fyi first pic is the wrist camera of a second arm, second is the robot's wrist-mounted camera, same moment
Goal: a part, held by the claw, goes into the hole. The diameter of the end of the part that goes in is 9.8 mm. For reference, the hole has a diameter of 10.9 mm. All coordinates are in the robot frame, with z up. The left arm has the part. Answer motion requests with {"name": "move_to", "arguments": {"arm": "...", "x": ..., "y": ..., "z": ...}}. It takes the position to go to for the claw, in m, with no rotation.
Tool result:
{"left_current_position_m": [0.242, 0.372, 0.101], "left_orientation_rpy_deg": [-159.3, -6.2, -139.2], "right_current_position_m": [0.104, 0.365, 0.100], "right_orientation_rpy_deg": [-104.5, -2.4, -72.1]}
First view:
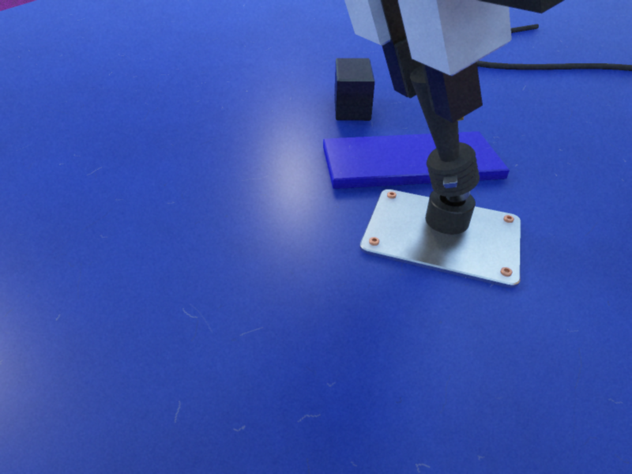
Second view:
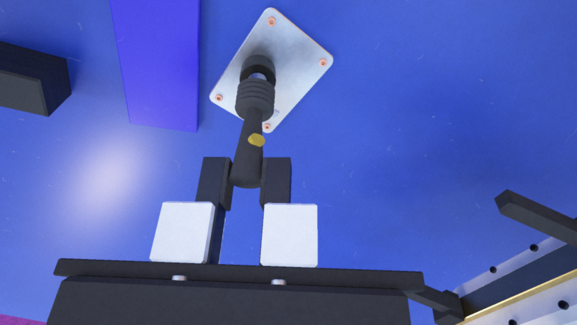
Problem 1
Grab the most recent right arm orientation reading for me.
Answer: [-104.5, -2.4, -72.1]
